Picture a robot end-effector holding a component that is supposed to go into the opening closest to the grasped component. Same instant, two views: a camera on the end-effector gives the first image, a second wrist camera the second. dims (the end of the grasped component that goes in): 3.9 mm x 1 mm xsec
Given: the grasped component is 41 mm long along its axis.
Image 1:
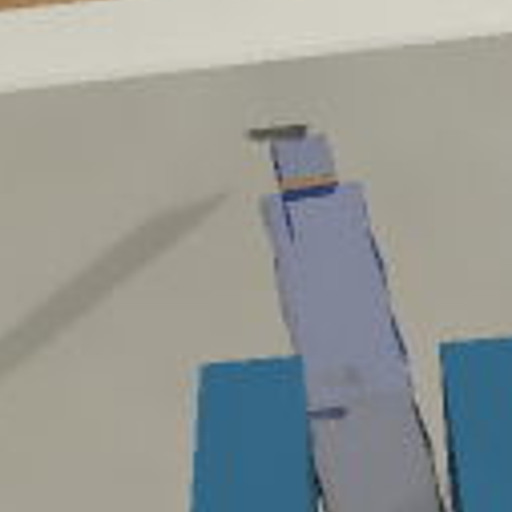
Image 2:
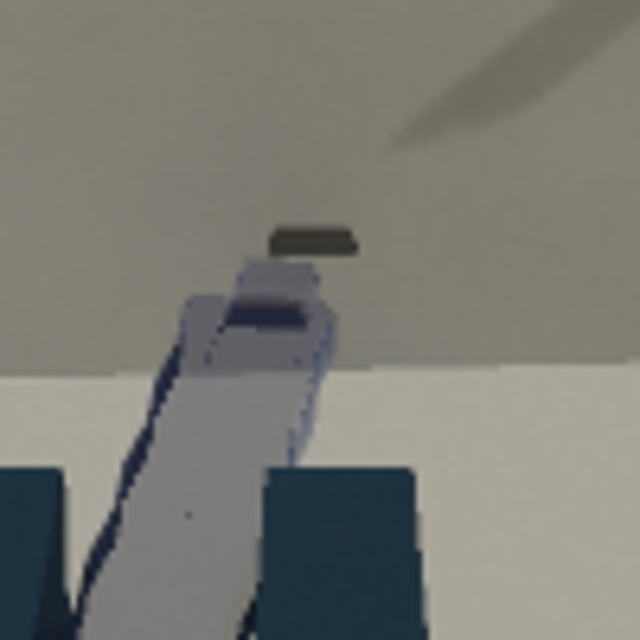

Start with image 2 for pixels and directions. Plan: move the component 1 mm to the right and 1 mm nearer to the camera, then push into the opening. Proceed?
Not yet. Swing the component's rear end 6 degrees to the right, pivoting on its tip. Then make that move, and slide it straight in.
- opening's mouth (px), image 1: [276, 135]
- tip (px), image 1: [298, 142]
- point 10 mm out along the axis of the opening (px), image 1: [282, 233]
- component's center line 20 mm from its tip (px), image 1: [346, 347]
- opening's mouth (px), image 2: [311, 241]
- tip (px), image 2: [279, 269]
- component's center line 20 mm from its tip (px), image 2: [213, 468]
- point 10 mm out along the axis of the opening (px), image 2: [306, 333]
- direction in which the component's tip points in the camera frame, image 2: [0.11, -0.21, 0.97]
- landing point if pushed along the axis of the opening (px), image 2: [280, 255]
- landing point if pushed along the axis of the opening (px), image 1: [297, 126]
